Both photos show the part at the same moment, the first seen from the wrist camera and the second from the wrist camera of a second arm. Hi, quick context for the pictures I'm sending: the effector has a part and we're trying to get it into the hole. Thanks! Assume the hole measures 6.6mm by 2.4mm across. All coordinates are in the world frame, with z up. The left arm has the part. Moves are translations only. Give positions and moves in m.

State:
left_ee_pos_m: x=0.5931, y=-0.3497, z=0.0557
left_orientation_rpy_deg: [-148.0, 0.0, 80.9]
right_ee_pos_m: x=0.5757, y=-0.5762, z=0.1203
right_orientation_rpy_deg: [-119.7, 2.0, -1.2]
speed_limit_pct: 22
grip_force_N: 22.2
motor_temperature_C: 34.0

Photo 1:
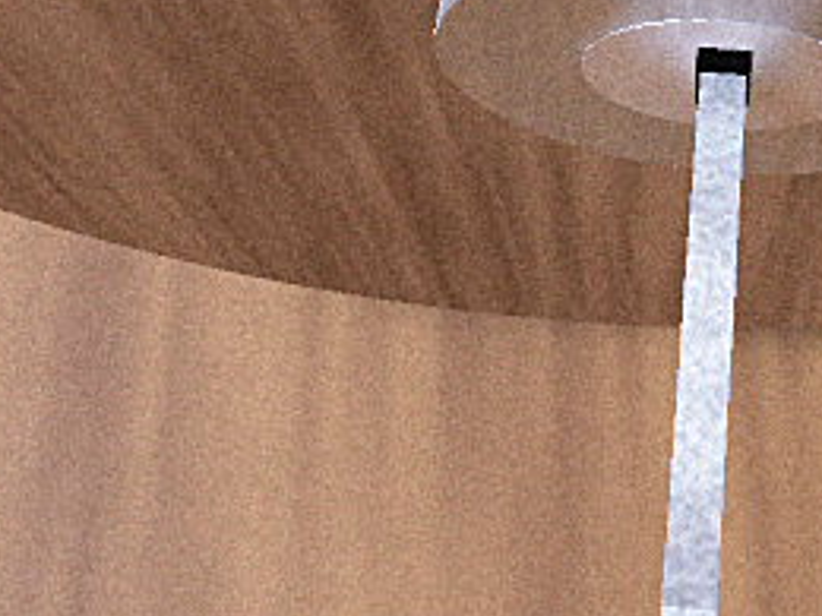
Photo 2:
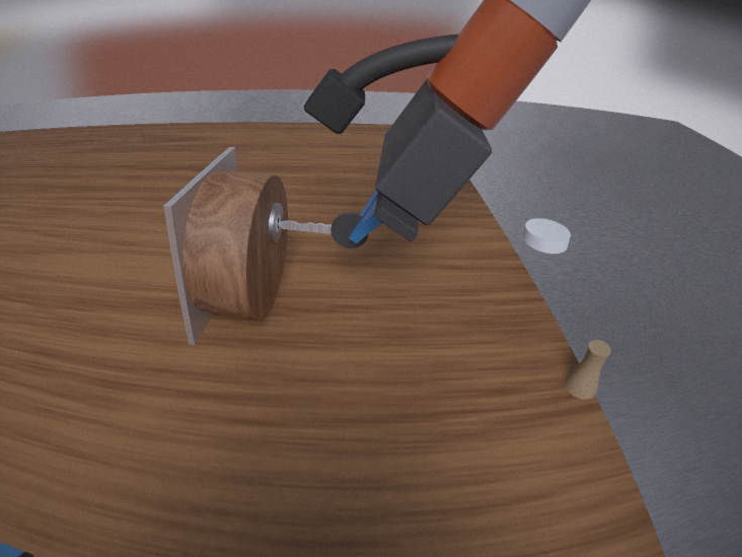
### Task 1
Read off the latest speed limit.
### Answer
22%
